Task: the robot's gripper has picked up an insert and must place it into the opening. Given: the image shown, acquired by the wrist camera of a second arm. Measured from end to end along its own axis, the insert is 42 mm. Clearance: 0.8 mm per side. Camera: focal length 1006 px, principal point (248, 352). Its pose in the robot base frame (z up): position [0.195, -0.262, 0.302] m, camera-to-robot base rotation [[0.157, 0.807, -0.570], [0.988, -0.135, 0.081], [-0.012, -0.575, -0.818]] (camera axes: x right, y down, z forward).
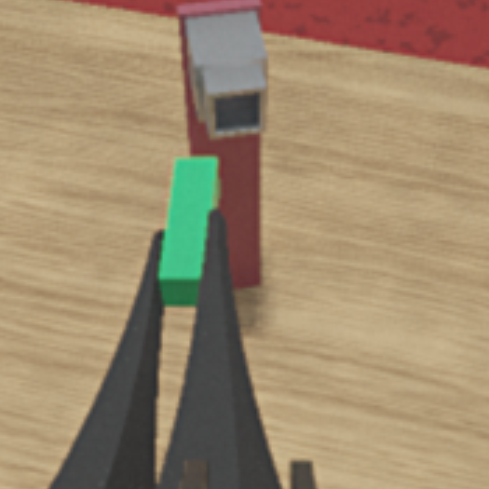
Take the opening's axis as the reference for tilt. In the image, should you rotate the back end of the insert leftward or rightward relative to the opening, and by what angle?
Rightward, 12°
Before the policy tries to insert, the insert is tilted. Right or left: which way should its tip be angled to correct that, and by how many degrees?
Left, 12 degrees
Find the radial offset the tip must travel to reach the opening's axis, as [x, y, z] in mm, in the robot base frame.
[-0.1, 13.2, 7.5]
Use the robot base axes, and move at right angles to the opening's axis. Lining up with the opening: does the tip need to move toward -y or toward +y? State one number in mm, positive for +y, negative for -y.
13.2
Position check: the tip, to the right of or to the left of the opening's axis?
left
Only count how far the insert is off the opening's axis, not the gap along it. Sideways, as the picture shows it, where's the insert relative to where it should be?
Too far left
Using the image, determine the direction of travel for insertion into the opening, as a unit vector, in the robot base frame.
[-1.00, -0.01, 0.00]
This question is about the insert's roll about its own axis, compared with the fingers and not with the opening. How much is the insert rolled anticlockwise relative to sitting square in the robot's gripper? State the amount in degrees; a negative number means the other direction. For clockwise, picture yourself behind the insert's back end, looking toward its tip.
-28
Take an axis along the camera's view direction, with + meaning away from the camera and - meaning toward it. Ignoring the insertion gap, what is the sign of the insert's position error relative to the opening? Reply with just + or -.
+
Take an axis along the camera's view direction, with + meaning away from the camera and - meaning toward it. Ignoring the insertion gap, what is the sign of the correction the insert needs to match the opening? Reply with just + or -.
-
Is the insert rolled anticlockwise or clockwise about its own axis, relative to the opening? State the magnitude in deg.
anticlockwise, 2°
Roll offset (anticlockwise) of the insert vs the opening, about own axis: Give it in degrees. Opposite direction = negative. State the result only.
2
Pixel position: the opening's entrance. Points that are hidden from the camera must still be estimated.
(237, 113)
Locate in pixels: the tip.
(197, 173)
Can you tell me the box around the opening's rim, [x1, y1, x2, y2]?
[213, 92, 260, 134]
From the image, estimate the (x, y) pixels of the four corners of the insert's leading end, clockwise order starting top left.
(175, 158), (216, 157), (219, 187), (179, 187)
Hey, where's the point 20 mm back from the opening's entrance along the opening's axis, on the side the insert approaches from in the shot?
(249, 164)
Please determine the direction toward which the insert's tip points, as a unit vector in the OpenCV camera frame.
[0.05, -0.81, 0.58]
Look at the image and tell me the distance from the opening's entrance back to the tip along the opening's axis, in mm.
13.1 mm
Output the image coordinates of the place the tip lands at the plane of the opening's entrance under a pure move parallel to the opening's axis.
(191, 140)
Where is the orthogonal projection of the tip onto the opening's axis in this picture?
(245, 146)
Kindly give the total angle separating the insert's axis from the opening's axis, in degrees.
12°
